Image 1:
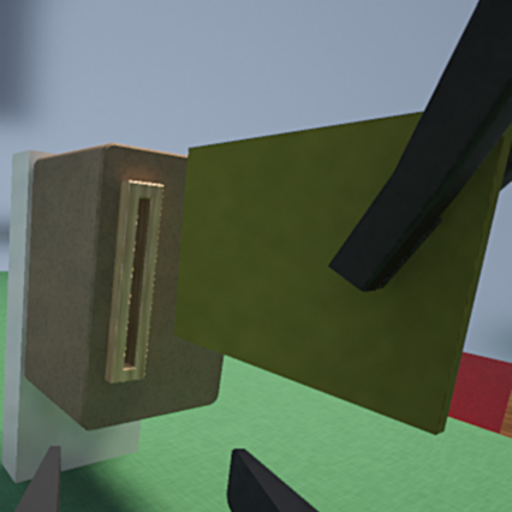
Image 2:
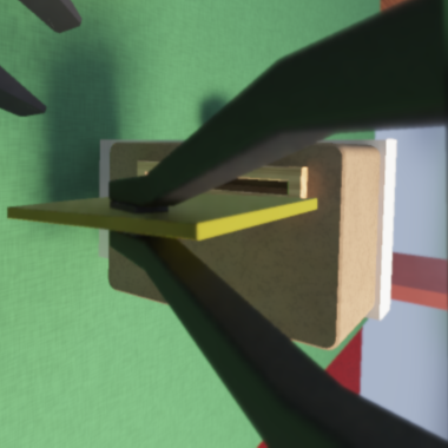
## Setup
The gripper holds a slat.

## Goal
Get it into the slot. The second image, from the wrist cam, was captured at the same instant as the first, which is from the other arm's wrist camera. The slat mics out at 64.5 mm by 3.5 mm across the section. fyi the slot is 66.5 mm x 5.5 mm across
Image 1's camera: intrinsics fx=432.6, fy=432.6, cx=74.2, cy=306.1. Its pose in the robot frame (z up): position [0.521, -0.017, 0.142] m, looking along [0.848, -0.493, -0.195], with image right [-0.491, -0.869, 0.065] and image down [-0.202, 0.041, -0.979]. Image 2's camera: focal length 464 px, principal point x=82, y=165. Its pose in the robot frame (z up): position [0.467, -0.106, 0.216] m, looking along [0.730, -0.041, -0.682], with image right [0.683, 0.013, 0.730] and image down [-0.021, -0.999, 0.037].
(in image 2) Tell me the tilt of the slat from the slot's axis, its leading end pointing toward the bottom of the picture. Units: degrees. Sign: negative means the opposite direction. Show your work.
Leading end at x=226, y=199
50 mm back along its center line: x=151, y=210
If it were straight, that would be at x=151, y=211
The difference has a component of 1.1 px toward the top of the picture
At about 3.32 px/mm, that's 1.1 / 3.32 = 0.3 mm
Its rear end leans asin(0.3 / 50) = 0° that way
Answer: 0
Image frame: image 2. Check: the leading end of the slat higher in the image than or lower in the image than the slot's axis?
Lower
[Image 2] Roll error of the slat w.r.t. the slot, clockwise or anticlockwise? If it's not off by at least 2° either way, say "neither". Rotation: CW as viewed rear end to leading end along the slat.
Anticlockwise
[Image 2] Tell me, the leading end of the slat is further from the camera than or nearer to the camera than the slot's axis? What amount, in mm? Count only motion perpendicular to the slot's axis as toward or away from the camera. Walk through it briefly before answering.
Image 2: leading end at x=226, y=199, slot at x=208, y=182
Image 1: leading end at x=184, y=245, slot at x=137, y=286
Let g be the gap along the axis, d the offset away from image 2's camera, and s the offset downward in image 2
s ≈ 7.6 mm
In image 2 it looks -5.9 mm out along the axis: 0.47 g + 0.88 d - 0.03 s = -5.9
In image 1 it looks -17.8 mm across the axis (down is positive): 0.91 d - 0.4 s = -17.8
Solving: g = 18.3 mm, d = -16.2 mm
Answer: Nearer, 16.2 mm
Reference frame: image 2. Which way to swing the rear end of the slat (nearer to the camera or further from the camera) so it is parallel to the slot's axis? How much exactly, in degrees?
0°
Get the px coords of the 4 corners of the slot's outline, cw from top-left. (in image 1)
x=140, y=197, x=151, y=198, x=135, y=367, x=124, y=369
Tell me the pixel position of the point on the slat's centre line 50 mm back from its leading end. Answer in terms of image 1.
x=324, y=262
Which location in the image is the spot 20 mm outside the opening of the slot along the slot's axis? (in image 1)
x=172, y=295
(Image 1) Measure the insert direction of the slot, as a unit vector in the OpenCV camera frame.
[-0.49, -0.20, 0.85]
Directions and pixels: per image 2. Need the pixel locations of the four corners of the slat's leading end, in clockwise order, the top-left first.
x=155, y=192, x=317, y=198, x=317, y=208, x=155, y=200
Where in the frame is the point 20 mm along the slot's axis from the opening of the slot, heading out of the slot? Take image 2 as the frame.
x=184, y=185
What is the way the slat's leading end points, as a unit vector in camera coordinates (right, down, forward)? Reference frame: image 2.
[0.68, -0.01, 0.73]
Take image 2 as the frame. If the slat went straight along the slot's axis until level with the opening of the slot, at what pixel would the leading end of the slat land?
x=246, y=196
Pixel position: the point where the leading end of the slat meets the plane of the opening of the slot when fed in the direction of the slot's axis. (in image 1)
x=150, y=241
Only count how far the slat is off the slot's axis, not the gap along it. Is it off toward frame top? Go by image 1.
Yes
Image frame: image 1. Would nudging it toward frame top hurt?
Yes
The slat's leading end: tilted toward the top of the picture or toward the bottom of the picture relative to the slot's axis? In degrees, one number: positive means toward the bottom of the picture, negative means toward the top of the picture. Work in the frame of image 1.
0
